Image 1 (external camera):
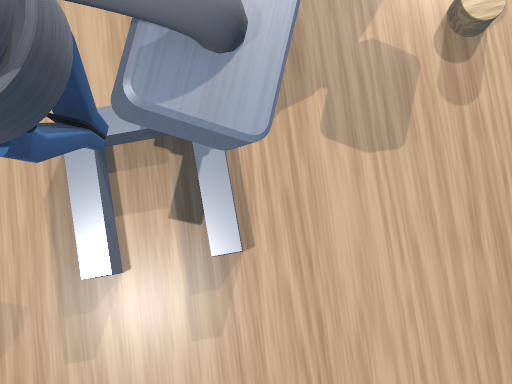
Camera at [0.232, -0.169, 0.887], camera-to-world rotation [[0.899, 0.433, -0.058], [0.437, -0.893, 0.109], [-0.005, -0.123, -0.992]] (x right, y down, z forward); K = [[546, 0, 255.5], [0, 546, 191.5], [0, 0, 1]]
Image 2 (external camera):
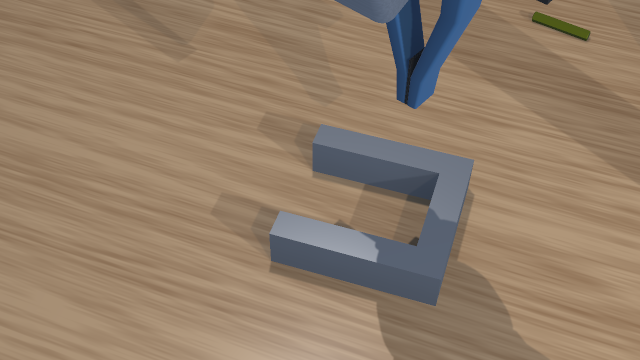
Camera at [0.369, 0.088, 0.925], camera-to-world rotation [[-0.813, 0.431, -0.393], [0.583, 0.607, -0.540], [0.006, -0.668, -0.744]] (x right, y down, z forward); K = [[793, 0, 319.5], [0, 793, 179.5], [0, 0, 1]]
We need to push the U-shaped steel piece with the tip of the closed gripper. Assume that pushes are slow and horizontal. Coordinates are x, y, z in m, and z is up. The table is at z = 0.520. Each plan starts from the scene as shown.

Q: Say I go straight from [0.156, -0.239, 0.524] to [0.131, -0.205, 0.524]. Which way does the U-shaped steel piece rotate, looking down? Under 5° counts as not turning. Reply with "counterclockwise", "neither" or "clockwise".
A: clockwise

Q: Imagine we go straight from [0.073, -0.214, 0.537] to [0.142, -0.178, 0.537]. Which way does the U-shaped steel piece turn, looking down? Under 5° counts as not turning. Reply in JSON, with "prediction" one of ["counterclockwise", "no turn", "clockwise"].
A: {"prediction": "counterclockwise"}

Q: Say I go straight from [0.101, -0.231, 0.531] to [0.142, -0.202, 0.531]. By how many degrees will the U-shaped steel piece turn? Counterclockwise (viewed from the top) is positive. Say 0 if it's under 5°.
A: 14

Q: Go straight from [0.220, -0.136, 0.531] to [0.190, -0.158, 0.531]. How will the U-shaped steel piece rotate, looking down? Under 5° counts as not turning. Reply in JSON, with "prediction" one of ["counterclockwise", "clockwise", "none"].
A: {"prediction": "clockwise"}

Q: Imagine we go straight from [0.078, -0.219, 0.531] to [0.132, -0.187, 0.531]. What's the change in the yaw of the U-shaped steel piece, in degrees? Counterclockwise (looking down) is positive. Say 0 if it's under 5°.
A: 11

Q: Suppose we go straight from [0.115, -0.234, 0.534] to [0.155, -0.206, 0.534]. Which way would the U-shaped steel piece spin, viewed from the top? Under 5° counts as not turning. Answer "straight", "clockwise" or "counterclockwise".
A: counterclockwise

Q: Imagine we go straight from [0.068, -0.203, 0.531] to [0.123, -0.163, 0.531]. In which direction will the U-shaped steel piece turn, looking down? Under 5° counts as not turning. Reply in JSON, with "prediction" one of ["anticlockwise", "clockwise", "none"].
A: {"prediction": "none"}

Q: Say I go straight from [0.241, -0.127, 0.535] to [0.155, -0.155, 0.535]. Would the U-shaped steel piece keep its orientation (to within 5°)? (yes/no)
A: no

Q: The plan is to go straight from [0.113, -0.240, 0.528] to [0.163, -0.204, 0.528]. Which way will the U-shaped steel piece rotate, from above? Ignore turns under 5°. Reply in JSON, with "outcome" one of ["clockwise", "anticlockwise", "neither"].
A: {"outcome": "anticlockwise"}

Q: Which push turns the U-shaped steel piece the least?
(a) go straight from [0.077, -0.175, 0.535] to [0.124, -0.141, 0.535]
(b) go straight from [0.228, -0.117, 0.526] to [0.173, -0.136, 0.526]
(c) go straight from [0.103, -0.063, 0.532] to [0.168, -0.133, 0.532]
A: (b)
